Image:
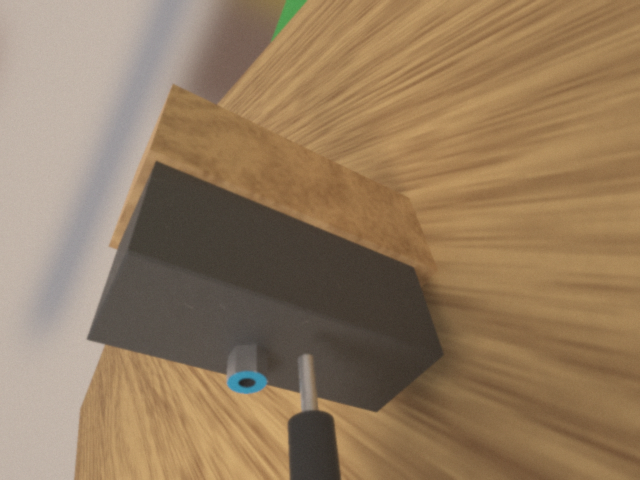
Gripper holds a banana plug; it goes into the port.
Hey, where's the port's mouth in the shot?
[247, 382]
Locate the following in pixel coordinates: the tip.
[305, 357]
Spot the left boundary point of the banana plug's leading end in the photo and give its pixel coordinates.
[300, 357]
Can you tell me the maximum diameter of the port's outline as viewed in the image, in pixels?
18
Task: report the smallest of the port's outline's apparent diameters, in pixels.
10
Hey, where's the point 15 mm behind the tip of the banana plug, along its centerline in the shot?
[309, 410]
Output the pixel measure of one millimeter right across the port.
3.7
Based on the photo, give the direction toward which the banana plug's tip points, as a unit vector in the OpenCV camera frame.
[-0.09, -0.65, 0.76]
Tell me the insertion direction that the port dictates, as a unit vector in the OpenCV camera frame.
[-0.09, -0.65, 0.76]
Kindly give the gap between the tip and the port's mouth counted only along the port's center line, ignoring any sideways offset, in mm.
1
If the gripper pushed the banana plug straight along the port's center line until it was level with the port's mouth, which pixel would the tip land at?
[305, 353]
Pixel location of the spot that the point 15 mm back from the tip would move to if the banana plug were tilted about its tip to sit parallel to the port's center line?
[309, 410]
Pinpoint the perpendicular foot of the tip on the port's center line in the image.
[246, 386]
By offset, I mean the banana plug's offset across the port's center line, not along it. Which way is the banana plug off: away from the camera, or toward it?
toward
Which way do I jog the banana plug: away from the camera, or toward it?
away
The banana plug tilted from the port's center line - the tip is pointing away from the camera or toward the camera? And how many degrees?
0 deg
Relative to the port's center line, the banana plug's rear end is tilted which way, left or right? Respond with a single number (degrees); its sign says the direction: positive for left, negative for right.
0
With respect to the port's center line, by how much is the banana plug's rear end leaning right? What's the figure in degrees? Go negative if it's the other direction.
0
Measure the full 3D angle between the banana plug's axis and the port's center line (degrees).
0
